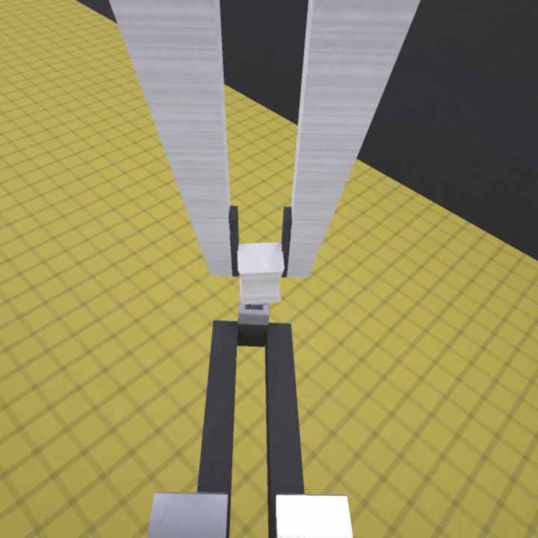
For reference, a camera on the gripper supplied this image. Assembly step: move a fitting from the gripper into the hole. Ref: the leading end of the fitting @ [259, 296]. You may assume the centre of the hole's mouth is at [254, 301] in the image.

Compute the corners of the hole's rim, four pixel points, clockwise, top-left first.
[245, 294], [263, 295], [263, 309], [245, 308]

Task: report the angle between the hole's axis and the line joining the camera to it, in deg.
36 deg

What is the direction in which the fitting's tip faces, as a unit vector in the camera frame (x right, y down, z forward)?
[-0.03, 0.47, 0.88]

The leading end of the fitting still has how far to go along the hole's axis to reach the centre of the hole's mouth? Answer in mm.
9 mm

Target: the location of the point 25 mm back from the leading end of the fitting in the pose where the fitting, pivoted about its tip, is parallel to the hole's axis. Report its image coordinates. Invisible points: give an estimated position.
[265, 249]

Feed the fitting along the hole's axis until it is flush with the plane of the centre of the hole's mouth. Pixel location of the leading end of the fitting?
[258, 311]

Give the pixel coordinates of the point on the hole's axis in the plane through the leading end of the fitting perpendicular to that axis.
[256, 287]

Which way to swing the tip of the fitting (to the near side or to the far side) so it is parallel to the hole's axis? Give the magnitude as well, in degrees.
Near side, 12 deg

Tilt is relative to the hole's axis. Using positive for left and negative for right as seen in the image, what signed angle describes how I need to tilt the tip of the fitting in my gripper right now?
3°

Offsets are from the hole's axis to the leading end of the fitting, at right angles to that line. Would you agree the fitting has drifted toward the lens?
Yes

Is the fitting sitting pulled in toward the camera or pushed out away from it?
Pulled in toward the camera, 4 mm.
